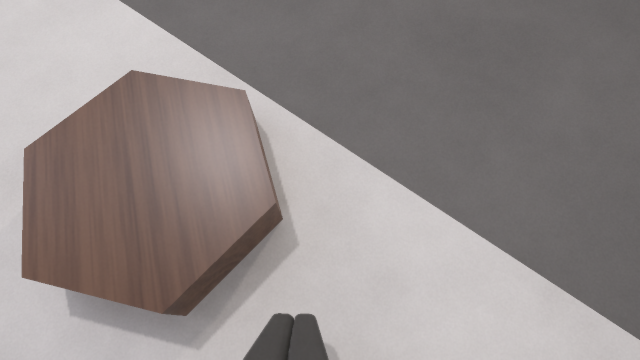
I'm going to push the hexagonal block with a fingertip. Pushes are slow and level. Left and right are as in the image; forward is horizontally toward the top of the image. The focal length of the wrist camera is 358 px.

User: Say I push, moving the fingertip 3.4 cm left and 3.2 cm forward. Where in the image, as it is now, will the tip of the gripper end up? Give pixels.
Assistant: (190, 221)

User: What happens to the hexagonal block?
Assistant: It slides along with almost no turn.

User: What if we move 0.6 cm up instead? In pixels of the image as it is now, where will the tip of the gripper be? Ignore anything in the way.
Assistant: (292, 328)

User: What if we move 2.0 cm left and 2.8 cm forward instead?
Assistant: (232, 232)
